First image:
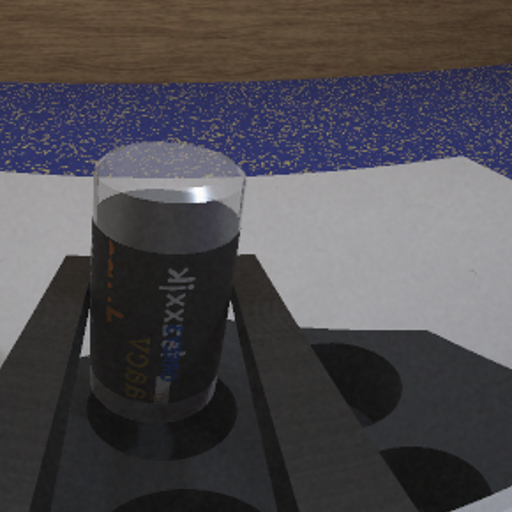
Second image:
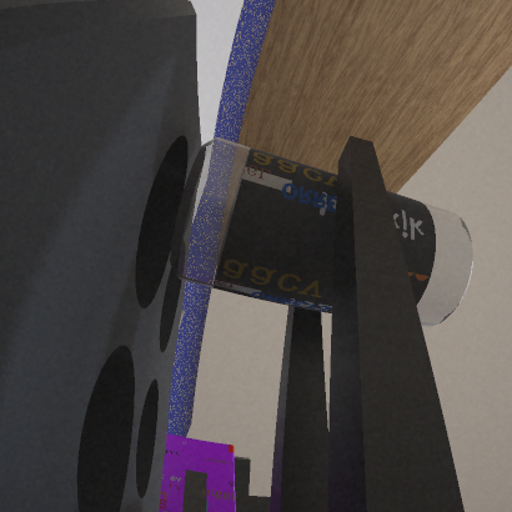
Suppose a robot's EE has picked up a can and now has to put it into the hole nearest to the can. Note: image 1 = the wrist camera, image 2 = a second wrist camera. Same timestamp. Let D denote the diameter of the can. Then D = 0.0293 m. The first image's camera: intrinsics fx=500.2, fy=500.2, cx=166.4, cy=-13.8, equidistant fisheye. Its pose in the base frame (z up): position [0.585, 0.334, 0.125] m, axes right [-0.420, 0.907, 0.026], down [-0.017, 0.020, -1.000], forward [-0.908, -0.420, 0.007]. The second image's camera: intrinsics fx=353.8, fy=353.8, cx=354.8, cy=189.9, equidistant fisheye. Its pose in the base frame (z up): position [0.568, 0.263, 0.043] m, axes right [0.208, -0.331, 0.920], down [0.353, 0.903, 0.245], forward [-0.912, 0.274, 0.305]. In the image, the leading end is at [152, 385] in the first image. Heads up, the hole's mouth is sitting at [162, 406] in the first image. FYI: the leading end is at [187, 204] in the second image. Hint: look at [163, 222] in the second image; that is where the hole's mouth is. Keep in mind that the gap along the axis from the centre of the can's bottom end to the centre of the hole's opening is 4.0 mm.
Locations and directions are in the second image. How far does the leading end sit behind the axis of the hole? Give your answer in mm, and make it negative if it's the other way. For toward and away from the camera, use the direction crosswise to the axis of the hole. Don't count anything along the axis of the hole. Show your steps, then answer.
The second image: leading end at [187, 204], hole at [163, 222]
The first image: leading end at [152, 385], hole at [162, 406]
Let g be the gap along the axis, d the offset away from the second image's camera, and s the offset downward in the second image
s ≈ -4.6 mm
In the second image it looks 4.0 mm out along the axis: 0.98 g + 0.19 d + 0.01 s = 4.0
In the first image it looks -2.5 mm across the axis (right is positive): 0.78 d + 0.62 s = -2.5
Solving: g = 4.0 mm, d = 0.5 mm
=> 0.5

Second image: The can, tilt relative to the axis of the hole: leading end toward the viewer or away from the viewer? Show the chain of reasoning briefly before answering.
If it were straight, the can would be seen about 82° from end-on
It's seen about 84° from end-on
Its back end leans 84 - 82 = 2° away from the viewer, so its leading end points toward the viewer
=> toward

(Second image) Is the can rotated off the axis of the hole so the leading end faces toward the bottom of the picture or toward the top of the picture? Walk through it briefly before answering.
Leading end at [187, 204]
50 mm back along its center line: [404, 261]
If it were straight, that would be at [409, 255]
The difference has a component of 6.9 px toward the bottom of the picture
At about 4.25 px/mm, that's 6.9 / 4.25 = 1.6 mm
Its back end leans asin(1.6 / 50) = 2° that way, so its leading end points toward the top of the picture
=> up

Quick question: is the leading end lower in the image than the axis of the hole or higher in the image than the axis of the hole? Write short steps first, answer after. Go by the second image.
Leading end at [187, 204], hole at [163, 222]
Gap along the axis ≈ 4.0 mm
Pushed straight in, it lands at [169, 199]
Its miss has a component of 23.1 px toward the top of the picture
Scale that way ≈ 5.0 px/mm
Offset = 23.1 / 5.0 = 4.6 mm
=> higher

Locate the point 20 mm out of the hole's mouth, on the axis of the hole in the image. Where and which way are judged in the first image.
[164, 349]

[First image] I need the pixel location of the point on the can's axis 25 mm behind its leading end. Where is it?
[159, 308]

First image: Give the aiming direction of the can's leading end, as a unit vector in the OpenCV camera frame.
[-0.07, 1.00, 0.00]

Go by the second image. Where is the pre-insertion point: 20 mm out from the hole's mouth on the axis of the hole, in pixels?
[258, 245]

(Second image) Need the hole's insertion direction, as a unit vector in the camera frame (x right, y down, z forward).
[-0.92, -0.24, -0.31]

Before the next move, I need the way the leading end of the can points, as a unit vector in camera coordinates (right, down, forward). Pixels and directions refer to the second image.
[-0.90, -0.28, -0.33]

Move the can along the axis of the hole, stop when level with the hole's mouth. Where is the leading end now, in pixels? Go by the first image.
[151, 395]

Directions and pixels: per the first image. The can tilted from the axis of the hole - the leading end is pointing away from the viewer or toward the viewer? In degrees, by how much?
0°
